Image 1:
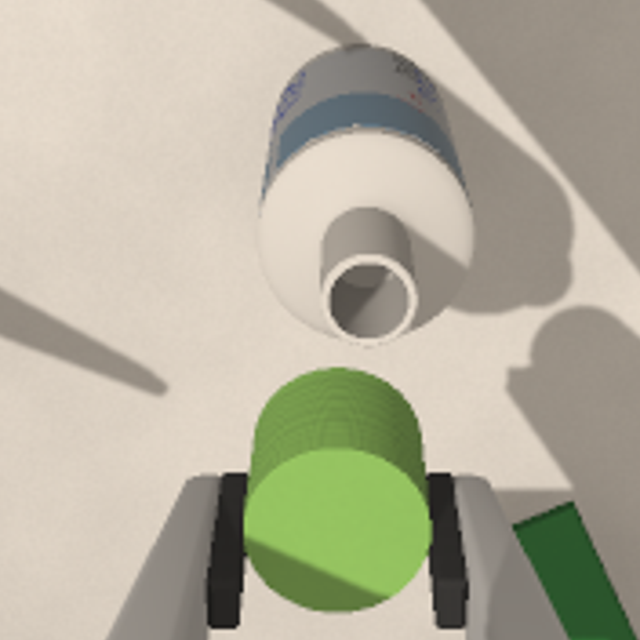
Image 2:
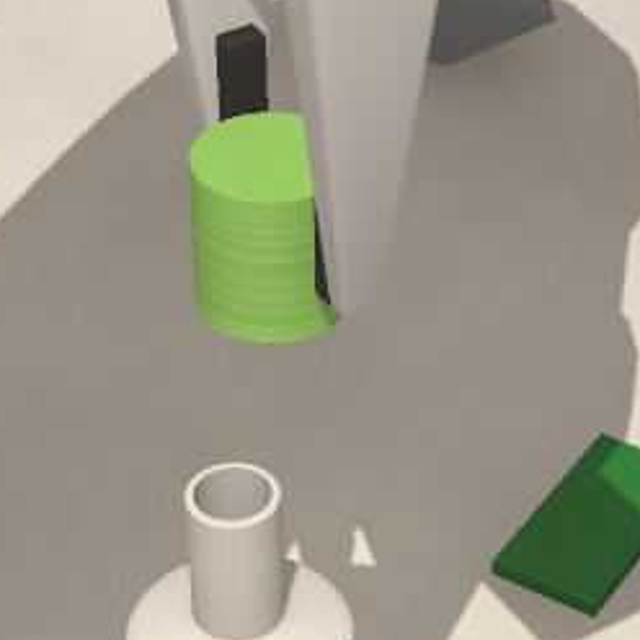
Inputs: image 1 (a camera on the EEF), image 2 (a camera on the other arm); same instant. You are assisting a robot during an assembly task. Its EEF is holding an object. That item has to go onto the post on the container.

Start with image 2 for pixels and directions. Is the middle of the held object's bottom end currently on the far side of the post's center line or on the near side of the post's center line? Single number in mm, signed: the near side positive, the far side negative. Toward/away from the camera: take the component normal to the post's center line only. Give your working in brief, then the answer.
Image 2: leading end at (273, 297), post at (232, 493)
Image 1: leading end at (337, 444), post at (368, 301)
Let g be the gap along the axis, d the offset away from image 2's camera, and s the offset to the right in image 2
s ≈ 5.1 mm
In image 2 it looks 19.0 mm out along the axis: 0.74 g + 0.67 d - 0.01 s = 19.0
In image 1 it looks -3.5 mm across the axis (right is positive): 0.85 d - 0.52 s = -3.5
Solving: g = 26.6 mm, d = -1.0 mm
Answer: 1.0
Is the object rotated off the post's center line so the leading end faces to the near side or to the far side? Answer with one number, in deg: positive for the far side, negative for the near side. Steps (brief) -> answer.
Leading end at (273, 297)
10 mm back along its center line: (271, 214)
If it were straight, that would be at (270, 214)
The difference has a component of 0.0 px to the far side
At about 6.06 px/mm, that's 0.0 / 6.06 = 0.0 mm
Its tail end leans asin(0.0 / 10) = 0° that way
Answer: 0
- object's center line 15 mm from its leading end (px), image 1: (336, 523)
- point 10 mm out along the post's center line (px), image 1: (370, 336)
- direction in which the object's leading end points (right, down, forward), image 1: [0.01, -0.44, 0.90]
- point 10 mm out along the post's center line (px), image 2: (228, 422)
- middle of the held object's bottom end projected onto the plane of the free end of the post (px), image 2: (280, 497)
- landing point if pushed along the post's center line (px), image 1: (337, 337)
